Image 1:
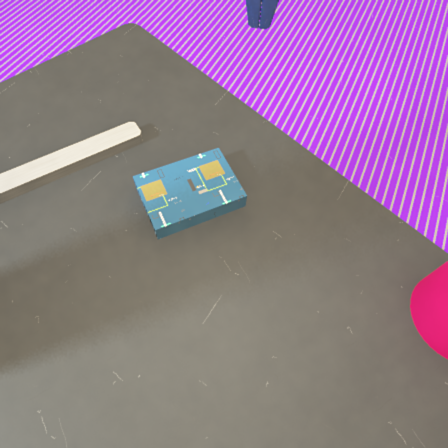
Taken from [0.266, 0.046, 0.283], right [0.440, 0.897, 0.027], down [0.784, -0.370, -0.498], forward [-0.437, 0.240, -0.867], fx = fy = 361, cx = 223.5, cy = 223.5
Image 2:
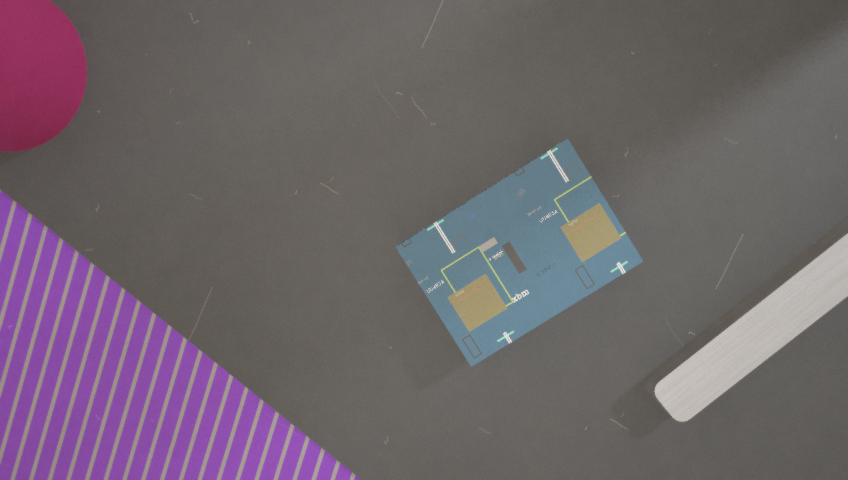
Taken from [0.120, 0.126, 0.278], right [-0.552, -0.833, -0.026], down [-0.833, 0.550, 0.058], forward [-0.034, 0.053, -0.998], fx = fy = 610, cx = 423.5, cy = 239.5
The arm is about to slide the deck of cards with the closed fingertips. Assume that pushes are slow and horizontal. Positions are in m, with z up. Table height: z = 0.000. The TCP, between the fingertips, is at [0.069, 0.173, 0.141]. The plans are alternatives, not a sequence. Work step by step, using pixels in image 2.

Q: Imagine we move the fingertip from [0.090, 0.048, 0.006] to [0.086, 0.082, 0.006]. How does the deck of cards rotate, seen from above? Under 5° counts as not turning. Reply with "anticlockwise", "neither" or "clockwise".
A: Center of mass: [516, 252]
Path: [624, 164] to [563, 213]
The line of the push goes through the center of mass.
That leaves almost no lever to turn it.
Answer: neither

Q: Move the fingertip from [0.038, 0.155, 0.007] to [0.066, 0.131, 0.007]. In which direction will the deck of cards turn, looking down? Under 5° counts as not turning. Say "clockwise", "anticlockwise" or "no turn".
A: Center of mass: [516, 252]
Path: [485, 391] to [495, 311]
Looking along the push, its line passes 0.006 m left of the center of mass.
Pushing on the left turns it clockwise.
Answer: clockwise
